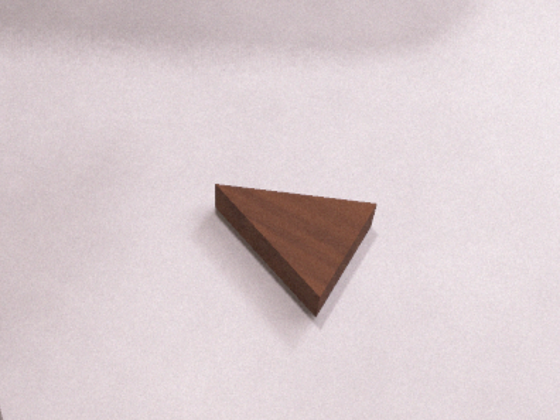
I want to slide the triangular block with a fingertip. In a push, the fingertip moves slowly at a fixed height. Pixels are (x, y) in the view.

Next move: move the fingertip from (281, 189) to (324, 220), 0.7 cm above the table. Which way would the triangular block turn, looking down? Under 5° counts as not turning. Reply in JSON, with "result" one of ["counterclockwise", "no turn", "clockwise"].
{"result": "clockwise"}
